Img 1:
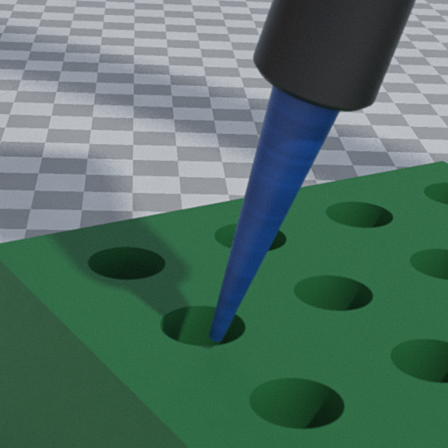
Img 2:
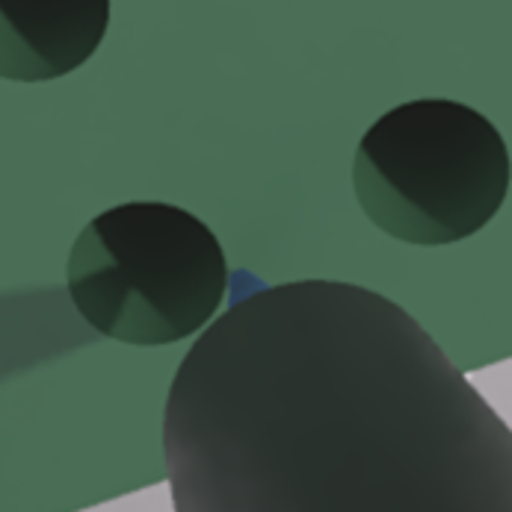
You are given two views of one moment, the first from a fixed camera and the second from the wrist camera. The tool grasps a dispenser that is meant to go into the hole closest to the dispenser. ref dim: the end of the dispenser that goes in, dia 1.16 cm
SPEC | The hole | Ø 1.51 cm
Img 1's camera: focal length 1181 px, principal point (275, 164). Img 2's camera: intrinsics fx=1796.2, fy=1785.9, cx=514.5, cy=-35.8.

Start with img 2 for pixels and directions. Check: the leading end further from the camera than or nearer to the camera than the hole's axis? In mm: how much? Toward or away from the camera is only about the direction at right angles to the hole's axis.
2.2 mm nearer
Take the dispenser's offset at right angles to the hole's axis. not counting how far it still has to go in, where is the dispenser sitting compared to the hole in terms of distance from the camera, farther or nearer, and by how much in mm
nearer, 2.2 mm
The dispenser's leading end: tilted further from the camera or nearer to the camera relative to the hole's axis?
Further
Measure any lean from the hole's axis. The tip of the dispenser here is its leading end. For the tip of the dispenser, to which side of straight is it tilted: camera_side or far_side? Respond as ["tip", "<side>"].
["tip", "far_side"]
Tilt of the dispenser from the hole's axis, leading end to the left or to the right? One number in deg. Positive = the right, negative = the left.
-6
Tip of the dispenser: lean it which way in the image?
Right
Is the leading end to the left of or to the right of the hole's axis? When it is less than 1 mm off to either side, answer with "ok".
Right
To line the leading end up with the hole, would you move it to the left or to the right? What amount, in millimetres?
8.8 mm left
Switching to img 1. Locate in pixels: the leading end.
(215, 337)
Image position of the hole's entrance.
(202, 325)
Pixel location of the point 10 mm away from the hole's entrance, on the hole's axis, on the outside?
(205, 273)
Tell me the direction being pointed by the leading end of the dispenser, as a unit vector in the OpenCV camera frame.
[-0.32, 0.85, 0.41]
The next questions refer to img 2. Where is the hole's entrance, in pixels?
(147, 274)
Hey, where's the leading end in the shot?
(241, 280)
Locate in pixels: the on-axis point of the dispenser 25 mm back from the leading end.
(270, 340)
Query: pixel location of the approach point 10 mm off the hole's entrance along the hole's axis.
(134, 321)
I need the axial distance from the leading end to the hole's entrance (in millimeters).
2.5
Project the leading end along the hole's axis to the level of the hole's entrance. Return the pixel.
(243, 269)
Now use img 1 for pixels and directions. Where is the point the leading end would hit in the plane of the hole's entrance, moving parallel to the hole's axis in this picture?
(214, 350)
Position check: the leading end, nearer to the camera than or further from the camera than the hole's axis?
Nearer
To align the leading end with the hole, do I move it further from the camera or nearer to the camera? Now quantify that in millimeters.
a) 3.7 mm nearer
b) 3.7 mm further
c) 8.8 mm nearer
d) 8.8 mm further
d
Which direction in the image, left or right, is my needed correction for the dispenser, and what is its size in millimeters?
Left, 2.3 mm
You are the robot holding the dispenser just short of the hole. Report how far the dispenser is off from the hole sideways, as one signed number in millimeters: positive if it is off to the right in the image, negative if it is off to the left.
+2.3 mm
